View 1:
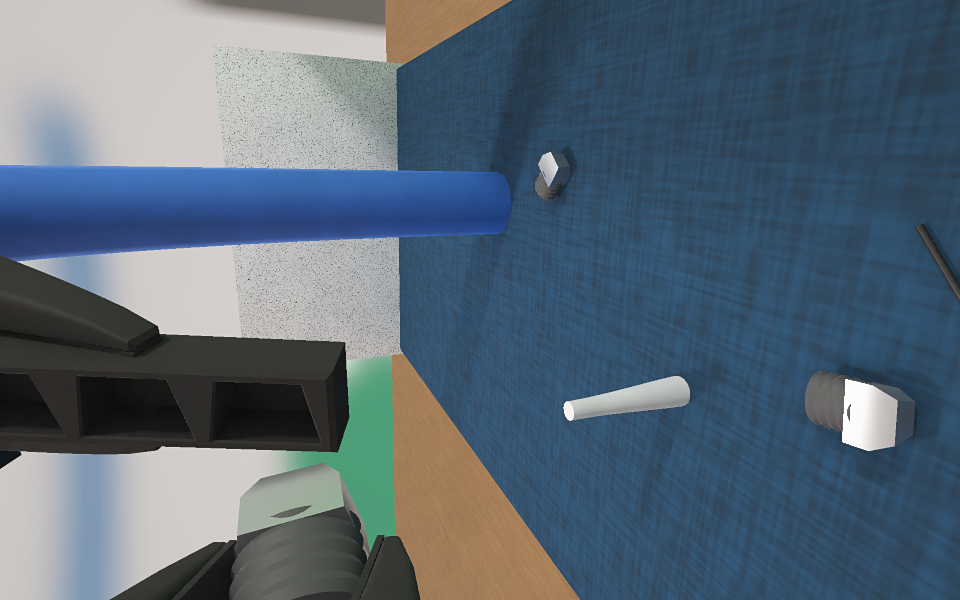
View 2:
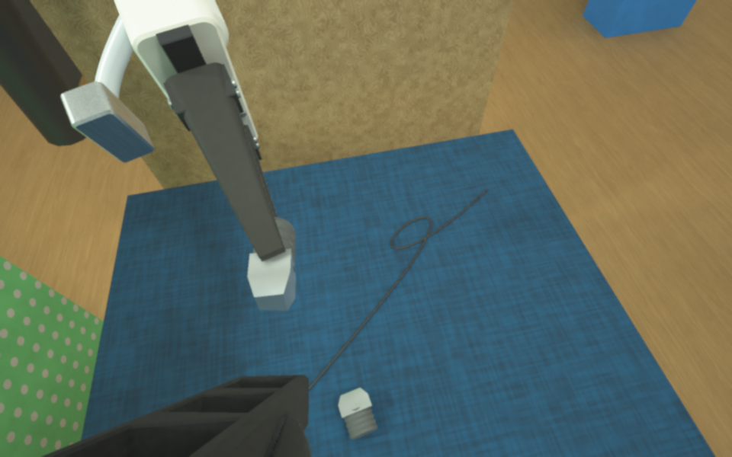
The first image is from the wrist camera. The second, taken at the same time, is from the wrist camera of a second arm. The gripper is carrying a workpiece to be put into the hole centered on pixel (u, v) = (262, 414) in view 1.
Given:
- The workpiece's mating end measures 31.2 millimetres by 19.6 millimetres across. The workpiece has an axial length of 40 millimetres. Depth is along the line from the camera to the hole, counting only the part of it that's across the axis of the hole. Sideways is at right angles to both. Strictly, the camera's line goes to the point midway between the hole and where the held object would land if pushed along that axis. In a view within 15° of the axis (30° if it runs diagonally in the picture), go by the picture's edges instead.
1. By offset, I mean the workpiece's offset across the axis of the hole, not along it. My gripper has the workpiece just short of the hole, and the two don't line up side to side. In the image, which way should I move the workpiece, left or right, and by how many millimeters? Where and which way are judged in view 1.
Left, 18.3 mm

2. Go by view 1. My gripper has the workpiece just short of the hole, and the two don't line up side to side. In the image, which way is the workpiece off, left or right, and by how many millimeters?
Right, 18.3 mm

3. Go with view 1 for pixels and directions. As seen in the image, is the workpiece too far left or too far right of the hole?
Too far right

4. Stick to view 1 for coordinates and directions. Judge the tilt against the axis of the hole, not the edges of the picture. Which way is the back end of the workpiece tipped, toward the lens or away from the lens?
Toward the lens

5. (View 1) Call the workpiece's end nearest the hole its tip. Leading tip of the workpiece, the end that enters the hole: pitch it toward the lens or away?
Toward the lens

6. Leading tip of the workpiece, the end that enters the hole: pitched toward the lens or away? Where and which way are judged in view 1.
Away

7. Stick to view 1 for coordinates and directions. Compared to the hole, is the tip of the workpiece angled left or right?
Left.

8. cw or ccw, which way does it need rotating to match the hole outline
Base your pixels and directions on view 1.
cw

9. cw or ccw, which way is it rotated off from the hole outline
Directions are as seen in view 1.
ccw

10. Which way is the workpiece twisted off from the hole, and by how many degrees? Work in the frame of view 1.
Counterclockwise, 5.1°
